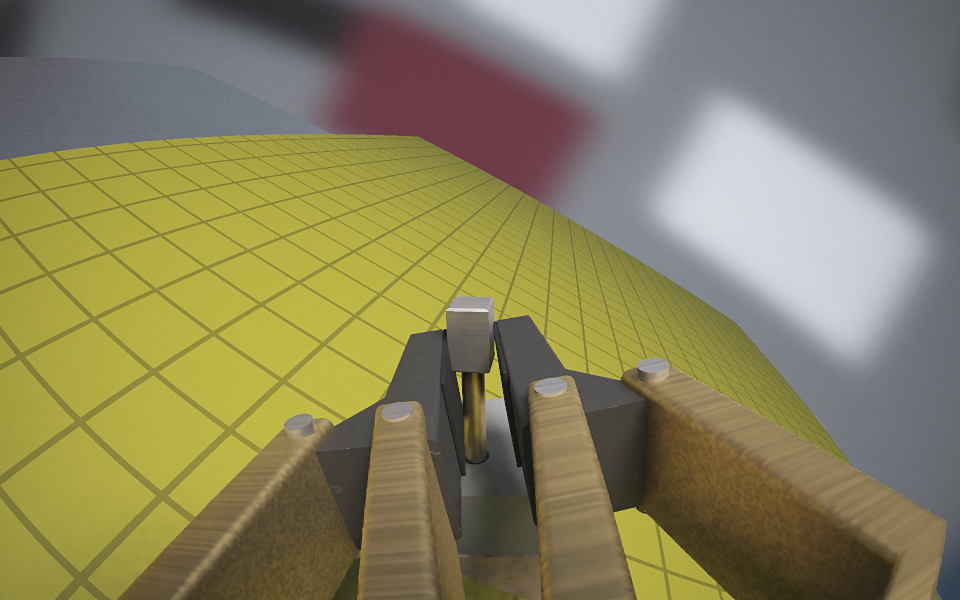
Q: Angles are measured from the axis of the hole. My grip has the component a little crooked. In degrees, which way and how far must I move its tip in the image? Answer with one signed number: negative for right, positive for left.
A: -7°

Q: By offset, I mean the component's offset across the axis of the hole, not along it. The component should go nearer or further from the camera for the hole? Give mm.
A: Further, 3.4 mm.
